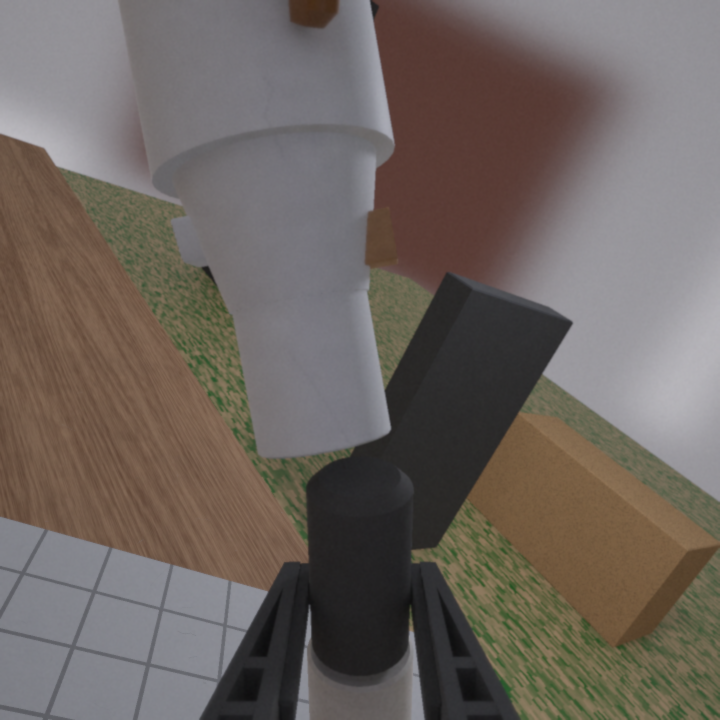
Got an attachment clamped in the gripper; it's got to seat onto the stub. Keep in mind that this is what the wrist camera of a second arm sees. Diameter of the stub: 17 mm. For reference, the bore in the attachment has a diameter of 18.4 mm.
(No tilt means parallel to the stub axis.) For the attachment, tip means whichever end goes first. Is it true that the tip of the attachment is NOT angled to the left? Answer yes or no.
yes

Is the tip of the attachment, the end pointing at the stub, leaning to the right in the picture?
Yes

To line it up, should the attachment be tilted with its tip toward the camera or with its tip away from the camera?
Tilt it 17° with its tip away from the camera.

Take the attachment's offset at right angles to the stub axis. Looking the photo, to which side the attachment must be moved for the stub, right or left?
Right

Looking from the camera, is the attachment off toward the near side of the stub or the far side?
Far side
